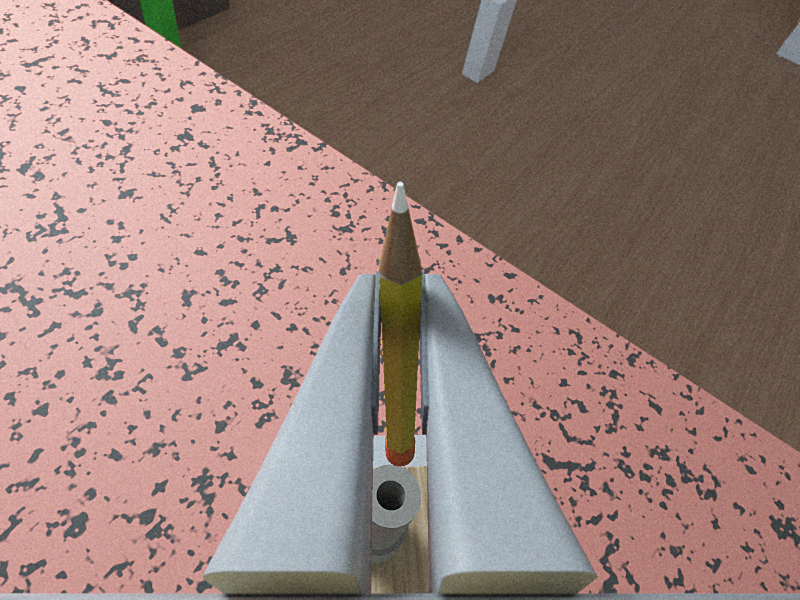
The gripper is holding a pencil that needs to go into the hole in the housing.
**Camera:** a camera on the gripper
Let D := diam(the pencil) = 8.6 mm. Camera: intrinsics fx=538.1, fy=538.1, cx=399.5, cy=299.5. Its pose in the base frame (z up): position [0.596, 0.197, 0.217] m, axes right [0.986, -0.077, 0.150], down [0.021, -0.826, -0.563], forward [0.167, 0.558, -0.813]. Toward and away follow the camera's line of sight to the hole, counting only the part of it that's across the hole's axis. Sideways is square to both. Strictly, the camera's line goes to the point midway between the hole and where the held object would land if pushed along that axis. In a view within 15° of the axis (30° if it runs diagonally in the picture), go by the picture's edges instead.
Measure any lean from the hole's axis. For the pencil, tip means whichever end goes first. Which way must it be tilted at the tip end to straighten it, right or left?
left

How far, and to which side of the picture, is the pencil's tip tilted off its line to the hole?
9° to the right

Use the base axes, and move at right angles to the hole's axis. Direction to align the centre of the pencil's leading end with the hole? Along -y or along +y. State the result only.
-y

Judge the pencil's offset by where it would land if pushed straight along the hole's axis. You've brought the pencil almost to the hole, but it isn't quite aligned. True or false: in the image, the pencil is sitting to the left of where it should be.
True

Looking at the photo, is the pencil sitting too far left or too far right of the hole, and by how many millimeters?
Too far left, 3.0 mm

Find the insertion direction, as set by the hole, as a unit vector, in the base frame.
[0.00, 0.00, -1.00]

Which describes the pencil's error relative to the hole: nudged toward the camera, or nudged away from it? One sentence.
It's nudged away from the camera.

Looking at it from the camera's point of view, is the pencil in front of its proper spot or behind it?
behind

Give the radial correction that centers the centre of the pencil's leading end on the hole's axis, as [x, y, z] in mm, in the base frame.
[0.1, -5.9, 0.0]

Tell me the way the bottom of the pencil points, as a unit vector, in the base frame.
[0.14, -0.08, -0.99]

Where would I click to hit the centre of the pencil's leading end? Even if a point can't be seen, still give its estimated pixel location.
(400, 453)

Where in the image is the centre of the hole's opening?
(391, 495)

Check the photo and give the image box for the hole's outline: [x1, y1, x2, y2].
[376, 480, 405, 510]

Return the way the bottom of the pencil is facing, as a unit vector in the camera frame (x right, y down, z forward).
[0.00, 0.62, 0.78]

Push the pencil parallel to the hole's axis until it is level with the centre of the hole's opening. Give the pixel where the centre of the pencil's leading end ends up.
(389, 476)

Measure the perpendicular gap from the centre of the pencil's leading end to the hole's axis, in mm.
5.9 mm
